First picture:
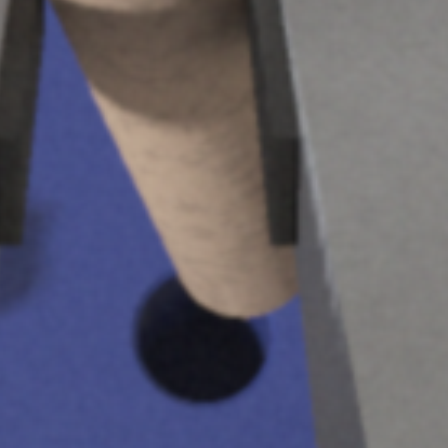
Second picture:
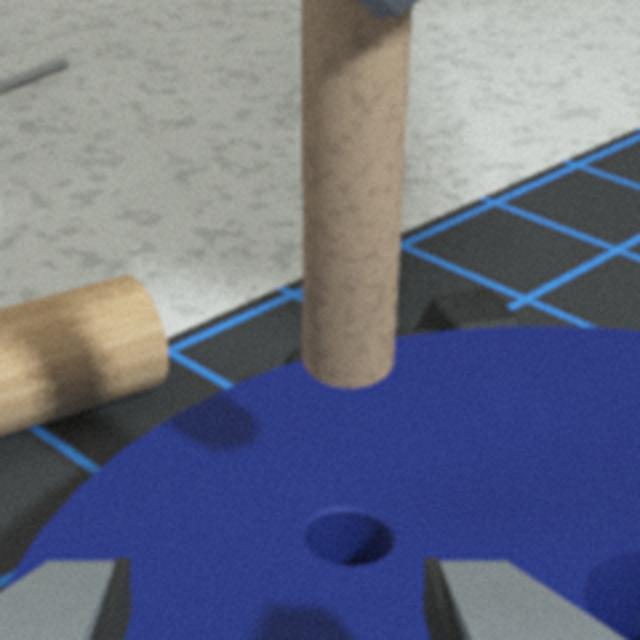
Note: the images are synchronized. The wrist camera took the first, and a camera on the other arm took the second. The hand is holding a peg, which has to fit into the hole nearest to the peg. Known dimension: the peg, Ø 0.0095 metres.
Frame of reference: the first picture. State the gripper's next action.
Tilt the peg's tail end 8° right and 3° toward the bottom of the picture, pivoting on its tip. Move the peg 2.2 mm left and 1.0 mm toward the bottom of the picture. Then slide it straight in.
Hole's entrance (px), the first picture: (204, 333)
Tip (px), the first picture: (245, 245)
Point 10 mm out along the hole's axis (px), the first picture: (207, 302)
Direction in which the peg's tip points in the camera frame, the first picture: [0.15, 0.50, 0.85]
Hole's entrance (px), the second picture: (348, 535)
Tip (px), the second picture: (348, 358)
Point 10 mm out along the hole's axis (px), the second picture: (353, 463)
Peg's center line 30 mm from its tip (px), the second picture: (354, 99)
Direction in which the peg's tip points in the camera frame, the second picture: [0.02, 0.74, 0.68]
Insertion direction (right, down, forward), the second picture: [-0.02, 0.83, 0.56]
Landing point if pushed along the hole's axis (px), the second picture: (338, 523)
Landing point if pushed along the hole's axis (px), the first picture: (233, 319)
